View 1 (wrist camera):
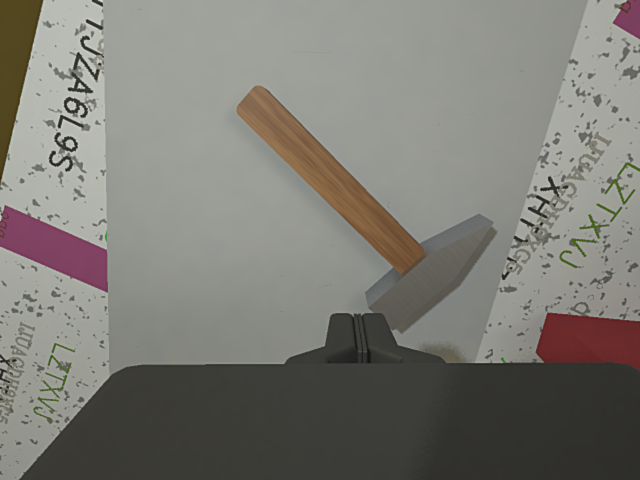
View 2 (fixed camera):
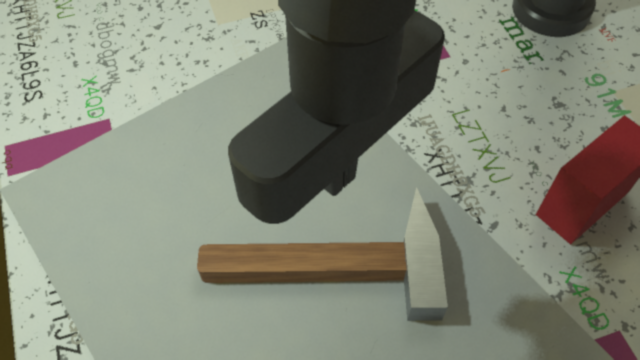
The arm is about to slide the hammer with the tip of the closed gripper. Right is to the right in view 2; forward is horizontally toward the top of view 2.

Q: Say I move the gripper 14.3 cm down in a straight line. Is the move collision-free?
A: Yes.
